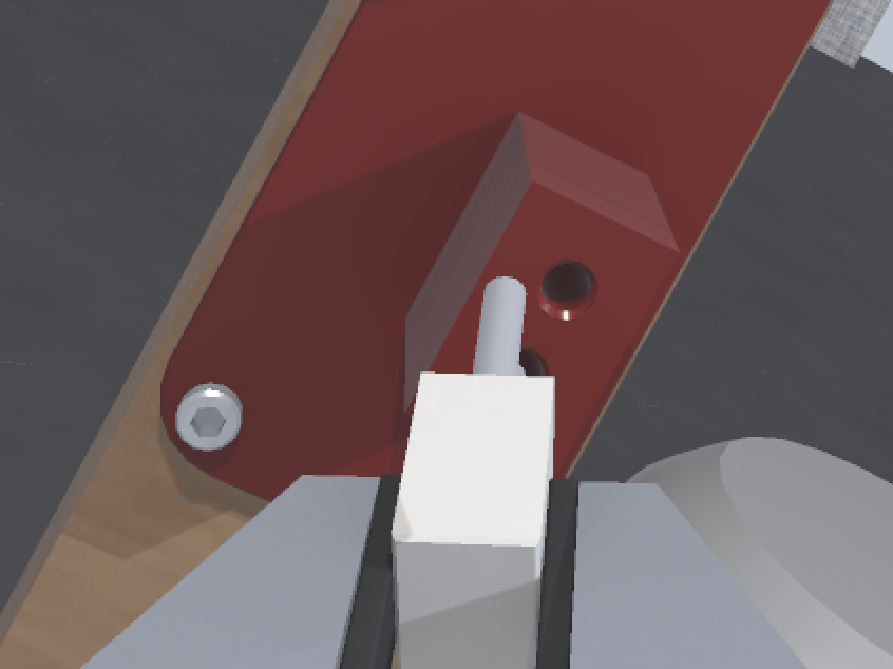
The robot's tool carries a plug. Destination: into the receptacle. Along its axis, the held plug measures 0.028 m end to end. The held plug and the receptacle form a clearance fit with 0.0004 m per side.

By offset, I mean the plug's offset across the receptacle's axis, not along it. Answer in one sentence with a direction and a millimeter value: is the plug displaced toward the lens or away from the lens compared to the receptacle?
It is displaced 2.0 mm toward the lens.
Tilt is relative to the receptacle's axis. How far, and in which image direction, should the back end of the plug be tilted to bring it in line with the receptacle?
10° to the right
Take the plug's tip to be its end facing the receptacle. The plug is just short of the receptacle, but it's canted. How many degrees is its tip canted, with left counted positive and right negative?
-10°
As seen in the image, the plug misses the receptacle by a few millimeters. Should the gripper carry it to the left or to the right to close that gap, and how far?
To the right, 2.9 mm
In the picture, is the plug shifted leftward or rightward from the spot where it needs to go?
It's shifted leftward.
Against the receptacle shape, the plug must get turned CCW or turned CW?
CW
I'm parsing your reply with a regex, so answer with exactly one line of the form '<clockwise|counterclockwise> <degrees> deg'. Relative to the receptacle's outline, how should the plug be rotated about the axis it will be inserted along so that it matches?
clockwise 28 deg
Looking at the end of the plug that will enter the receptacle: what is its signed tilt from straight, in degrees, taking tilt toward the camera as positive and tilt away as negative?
16°
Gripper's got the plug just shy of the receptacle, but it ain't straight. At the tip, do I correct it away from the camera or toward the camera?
Away
